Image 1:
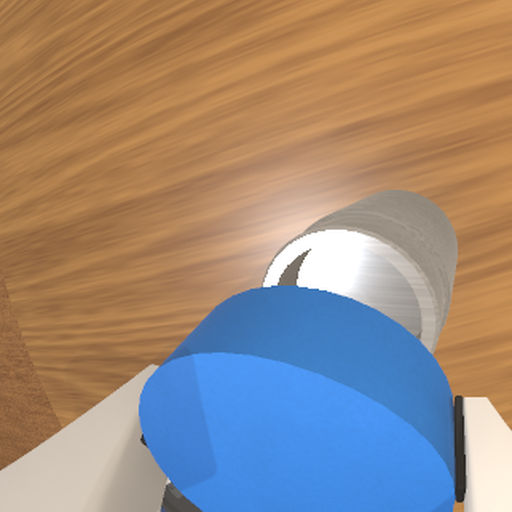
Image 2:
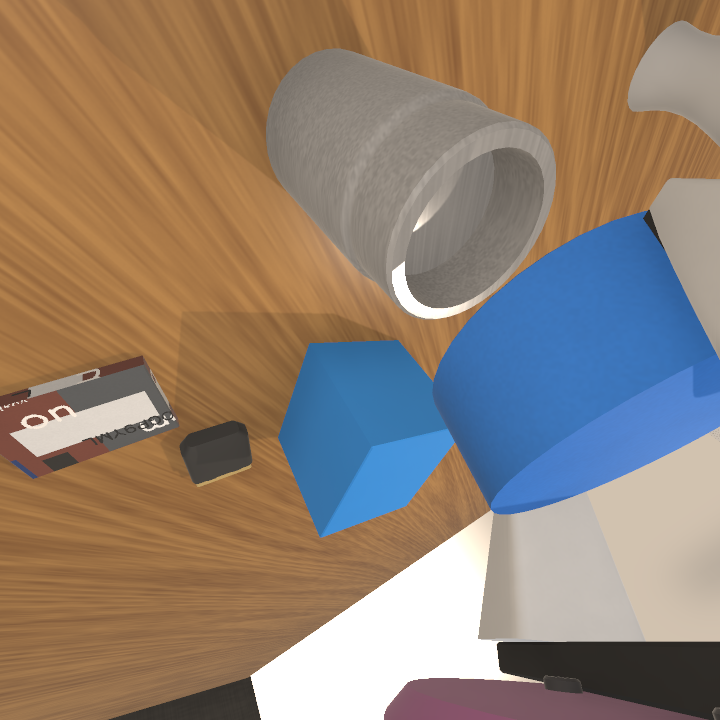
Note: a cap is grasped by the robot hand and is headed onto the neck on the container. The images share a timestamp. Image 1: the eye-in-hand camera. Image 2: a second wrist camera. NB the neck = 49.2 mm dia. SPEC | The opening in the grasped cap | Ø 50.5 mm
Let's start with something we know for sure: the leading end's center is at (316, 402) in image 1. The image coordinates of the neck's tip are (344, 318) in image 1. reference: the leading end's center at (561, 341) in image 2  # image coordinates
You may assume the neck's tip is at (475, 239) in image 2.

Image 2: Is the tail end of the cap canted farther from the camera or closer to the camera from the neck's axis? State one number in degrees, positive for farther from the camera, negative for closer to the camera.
-5

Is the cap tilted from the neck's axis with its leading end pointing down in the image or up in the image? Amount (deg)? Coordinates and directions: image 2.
Up, 9°

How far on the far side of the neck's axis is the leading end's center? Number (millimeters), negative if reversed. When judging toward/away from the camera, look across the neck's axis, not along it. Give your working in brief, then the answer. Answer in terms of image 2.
Image 2: leading end at (561, 341), neck at (475, 239)
Image 1: leading end at (316, 402), neck at (344, 318)
Let g be the gap along the axis, d the offset away from image 2's camera, and s the offset downward in image 2
s ≈ 5.9 mm
In image 2 it looks 24.7 mm out along the axis: 0.79 g + 0.61 d - 0.02 s = 24.7
In image 1 it looks 17.5 mm out along the axis: 0.46 g - 0.89 d + 0.08 s = 17.5
Solving: g = 33.0 mm, d = -2.1 mm
Answer: -2.1

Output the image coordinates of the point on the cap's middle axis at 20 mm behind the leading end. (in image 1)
(287, 476)

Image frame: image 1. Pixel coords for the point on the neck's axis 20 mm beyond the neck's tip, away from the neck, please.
(319, 350)

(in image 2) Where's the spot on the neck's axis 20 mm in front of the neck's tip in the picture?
(537, 283)

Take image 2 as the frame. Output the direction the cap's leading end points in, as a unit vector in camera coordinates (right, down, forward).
[-0.31, -0.74, 0.59]

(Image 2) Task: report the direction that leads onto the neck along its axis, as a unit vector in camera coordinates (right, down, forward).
[-0.46, -0.65, 0.60]

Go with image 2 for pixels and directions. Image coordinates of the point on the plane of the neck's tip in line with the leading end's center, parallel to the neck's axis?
(455, 257)

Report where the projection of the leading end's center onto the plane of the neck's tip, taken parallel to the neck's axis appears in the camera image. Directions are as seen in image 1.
(356, 338)

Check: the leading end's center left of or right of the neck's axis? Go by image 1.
Right

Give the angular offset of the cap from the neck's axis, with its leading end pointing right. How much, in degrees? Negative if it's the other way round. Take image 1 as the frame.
-3

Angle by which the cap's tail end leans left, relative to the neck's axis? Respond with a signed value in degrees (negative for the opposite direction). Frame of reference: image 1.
-3
